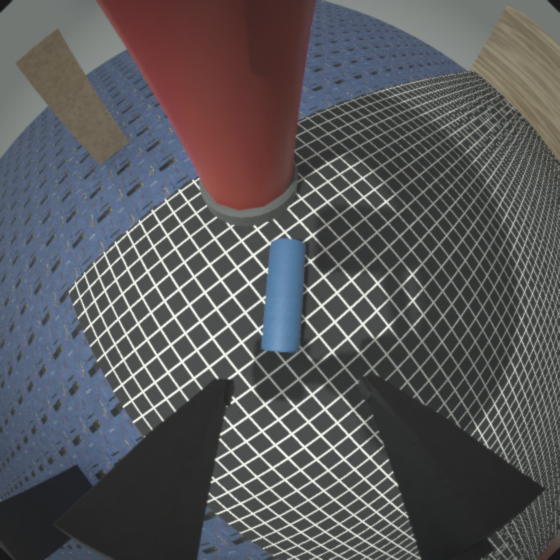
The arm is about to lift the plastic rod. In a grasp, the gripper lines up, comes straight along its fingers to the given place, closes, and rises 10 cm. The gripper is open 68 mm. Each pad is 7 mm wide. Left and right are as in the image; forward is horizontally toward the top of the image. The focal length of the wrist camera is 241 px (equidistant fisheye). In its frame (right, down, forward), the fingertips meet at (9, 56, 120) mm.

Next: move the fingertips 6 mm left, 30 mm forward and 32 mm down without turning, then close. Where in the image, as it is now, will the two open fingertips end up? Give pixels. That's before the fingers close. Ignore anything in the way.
(233, 330) and (334, 330)

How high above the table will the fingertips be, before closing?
28 mm

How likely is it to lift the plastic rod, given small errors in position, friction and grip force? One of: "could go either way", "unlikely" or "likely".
unlikely
